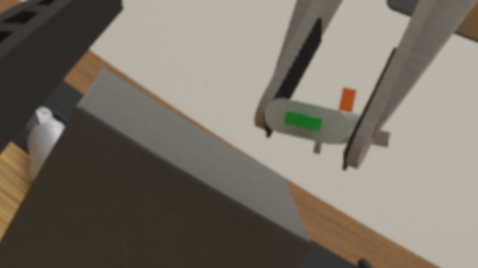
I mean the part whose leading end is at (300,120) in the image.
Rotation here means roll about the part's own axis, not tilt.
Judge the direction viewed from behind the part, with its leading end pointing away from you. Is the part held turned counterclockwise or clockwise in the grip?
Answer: Clockwise
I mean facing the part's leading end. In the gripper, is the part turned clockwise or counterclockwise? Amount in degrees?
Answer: Counterclockwise, 9.9°
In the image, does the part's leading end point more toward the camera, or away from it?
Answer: Toward
